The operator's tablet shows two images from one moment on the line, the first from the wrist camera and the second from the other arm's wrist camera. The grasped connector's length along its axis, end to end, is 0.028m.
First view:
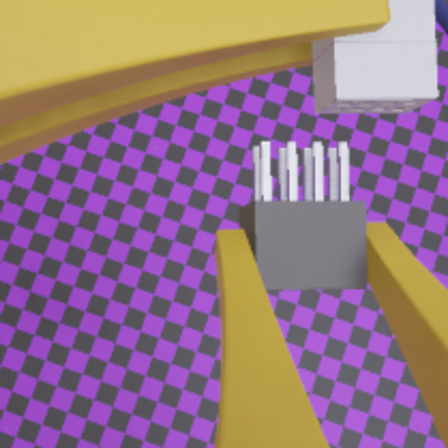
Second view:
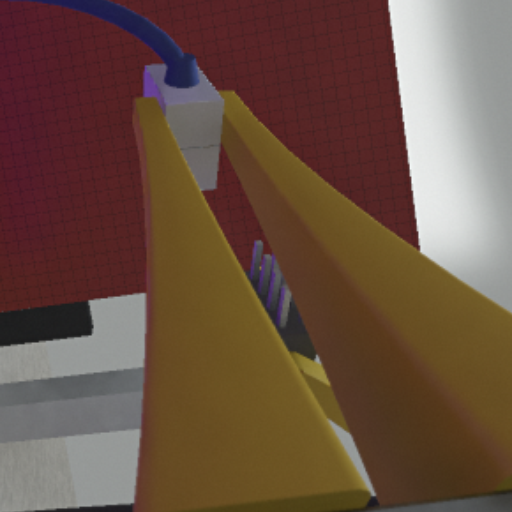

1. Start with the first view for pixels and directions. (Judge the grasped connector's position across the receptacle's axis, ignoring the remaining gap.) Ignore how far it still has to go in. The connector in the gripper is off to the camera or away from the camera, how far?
To the camera, 27 mm.

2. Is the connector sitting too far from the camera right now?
No

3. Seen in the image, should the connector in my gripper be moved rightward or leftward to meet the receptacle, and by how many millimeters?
Rightward, 15 mm

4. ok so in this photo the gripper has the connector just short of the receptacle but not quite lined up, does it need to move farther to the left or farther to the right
farther to the right
